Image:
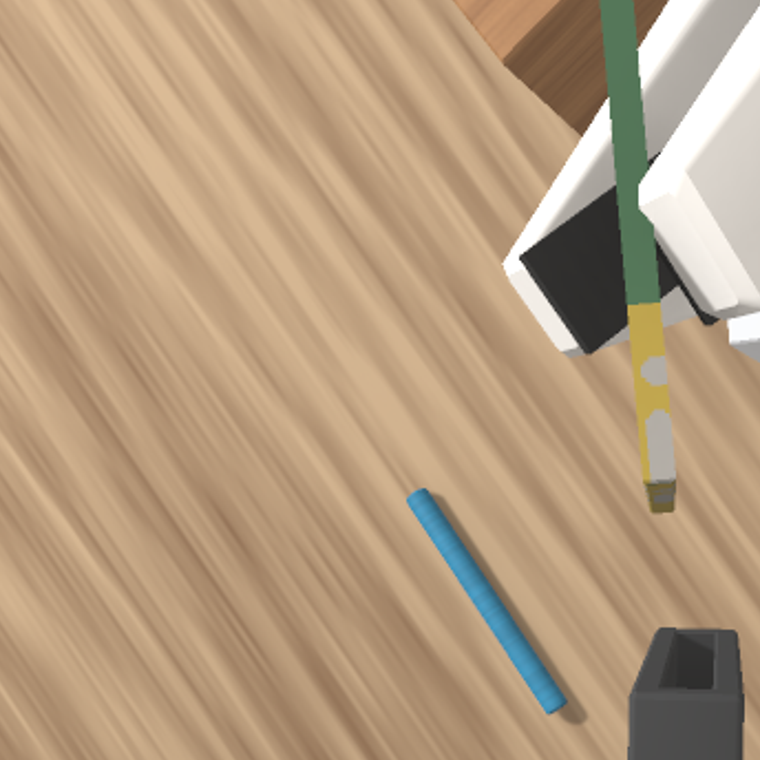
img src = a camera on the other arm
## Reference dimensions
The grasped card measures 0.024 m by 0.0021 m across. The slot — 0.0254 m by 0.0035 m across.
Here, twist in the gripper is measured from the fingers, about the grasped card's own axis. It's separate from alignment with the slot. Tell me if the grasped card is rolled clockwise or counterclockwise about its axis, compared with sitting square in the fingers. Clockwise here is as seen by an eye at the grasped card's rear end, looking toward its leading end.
clockwise
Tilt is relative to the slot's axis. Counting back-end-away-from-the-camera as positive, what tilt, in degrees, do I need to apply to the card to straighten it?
-7 degrees
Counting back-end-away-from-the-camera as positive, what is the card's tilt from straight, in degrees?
7 degrees
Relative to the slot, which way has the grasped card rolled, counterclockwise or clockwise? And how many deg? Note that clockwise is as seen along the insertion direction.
counterclockwise, 3°
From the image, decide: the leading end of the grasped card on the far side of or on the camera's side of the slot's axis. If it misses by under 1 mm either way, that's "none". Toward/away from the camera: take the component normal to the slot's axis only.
camera's side
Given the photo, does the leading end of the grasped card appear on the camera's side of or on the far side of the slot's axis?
camera's side
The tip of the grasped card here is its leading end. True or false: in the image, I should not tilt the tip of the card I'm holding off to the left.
False
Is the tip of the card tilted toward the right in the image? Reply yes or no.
yes
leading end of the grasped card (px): (661,500)
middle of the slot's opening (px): (692,655)
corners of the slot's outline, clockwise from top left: (677,630), (715,631), (712,688), (662,687)
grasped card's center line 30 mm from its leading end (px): (625,95)
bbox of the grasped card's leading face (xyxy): [643, 481, 676, 514]
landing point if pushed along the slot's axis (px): (658,666)
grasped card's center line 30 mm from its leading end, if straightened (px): (668,73)
